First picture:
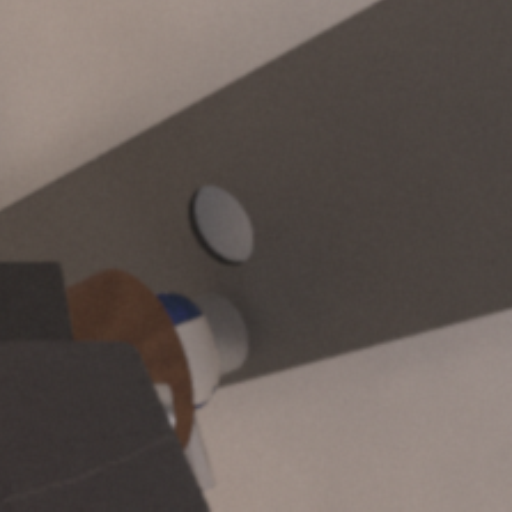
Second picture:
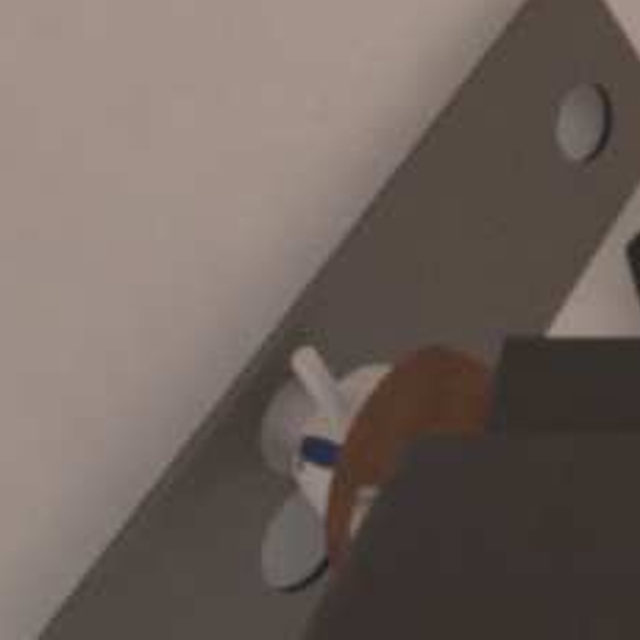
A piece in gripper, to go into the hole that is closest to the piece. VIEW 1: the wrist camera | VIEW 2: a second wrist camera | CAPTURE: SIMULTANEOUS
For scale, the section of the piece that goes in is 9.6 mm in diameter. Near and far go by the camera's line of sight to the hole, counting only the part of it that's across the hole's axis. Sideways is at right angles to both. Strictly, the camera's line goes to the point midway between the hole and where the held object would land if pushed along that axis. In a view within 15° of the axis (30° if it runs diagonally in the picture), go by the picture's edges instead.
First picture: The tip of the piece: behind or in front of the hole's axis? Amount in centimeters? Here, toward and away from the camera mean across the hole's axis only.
Behind, 0.9 cm
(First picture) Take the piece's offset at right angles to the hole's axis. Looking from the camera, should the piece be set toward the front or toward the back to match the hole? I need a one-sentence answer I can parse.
It should be set toward the front.
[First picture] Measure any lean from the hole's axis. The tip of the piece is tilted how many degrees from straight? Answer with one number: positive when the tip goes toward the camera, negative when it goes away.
+2°
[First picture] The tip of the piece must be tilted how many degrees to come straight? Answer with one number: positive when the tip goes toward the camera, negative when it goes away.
-2°
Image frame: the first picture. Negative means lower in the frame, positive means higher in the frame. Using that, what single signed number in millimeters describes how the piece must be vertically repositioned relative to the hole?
+11 mm
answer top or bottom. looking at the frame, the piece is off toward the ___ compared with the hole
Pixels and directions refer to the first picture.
bottom
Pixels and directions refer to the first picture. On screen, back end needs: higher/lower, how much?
Lower, 10°
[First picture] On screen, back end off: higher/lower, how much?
Higher, 10°
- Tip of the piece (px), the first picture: (223, 330)
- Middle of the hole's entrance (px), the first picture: (219, 225)
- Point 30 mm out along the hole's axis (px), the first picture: (55, 327)
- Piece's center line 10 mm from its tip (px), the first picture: (165, 352)
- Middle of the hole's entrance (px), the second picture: (305, 538)
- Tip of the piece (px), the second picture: (293, 420)
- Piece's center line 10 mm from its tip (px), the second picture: (366, 447)
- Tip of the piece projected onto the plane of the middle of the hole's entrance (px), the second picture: (286, 417)
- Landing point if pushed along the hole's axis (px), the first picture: (229, 325)
